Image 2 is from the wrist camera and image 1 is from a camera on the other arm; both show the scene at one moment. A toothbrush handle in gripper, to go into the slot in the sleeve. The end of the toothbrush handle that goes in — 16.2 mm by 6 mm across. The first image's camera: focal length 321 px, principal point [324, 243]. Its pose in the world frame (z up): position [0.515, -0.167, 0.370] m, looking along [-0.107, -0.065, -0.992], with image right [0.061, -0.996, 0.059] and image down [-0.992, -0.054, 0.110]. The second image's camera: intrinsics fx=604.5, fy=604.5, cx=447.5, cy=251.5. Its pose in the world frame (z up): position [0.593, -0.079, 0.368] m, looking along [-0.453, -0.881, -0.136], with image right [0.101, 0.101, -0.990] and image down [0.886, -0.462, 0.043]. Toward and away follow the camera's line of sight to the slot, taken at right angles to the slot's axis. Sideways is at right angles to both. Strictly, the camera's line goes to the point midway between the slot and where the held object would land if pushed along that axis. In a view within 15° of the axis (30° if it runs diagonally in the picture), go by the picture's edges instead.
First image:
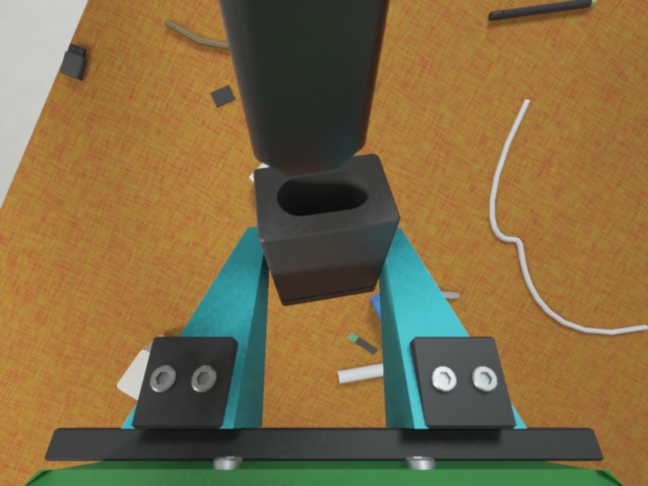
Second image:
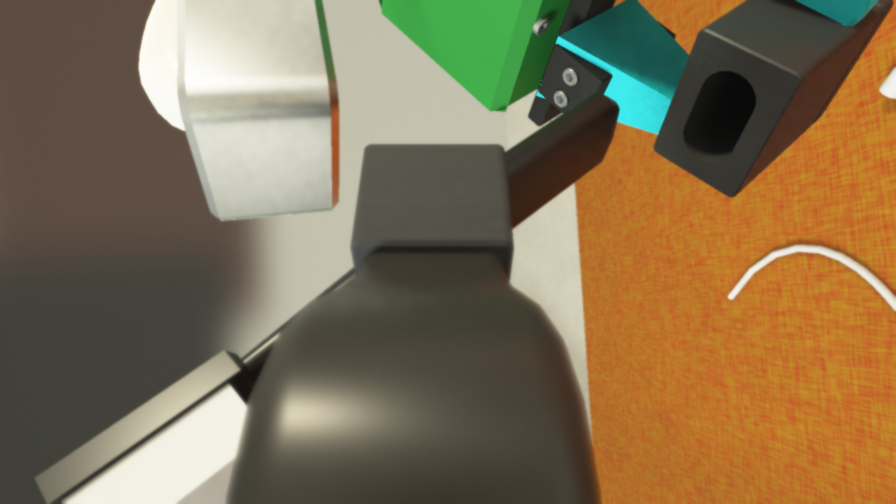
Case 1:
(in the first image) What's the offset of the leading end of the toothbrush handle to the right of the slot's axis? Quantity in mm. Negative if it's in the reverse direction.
-2
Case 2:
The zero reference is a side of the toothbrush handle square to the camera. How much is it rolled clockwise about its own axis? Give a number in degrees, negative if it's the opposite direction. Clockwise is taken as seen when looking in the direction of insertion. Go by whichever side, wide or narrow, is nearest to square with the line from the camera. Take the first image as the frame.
-11
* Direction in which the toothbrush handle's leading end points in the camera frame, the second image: [0.73, -0.53, 0.43]
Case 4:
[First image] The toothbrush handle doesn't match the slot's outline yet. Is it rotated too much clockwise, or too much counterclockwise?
It's rotated too much counterclockwise.
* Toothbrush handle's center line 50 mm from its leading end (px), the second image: [413, 259]
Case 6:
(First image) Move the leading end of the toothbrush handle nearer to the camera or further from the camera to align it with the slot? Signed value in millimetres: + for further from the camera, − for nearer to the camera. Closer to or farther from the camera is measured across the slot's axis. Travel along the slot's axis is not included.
13
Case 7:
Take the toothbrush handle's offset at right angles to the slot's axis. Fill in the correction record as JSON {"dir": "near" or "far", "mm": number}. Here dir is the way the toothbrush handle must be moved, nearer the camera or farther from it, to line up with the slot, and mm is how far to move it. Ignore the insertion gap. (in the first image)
{"dir": "far", "mm": 13}
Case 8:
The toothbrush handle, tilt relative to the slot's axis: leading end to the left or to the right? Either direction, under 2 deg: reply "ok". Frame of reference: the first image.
ok
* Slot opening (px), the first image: [323, 193]
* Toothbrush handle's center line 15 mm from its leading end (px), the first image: [308, 68]
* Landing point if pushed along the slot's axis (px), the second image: [673, 76]
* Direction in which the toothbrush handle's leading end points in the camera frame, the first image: [-0.02, 0.50, 0.86]
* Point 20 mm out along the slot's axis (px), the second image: [662, 162]
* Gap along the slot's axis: 22 mm
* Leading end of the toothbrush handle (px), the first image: [310, 164]
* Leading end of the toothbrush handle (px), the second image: [608, 121]
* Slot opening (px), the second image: [717, 119]
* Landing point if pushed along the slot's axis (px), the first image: [314, 239]
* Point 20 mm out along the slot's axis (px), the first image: [323, 122]
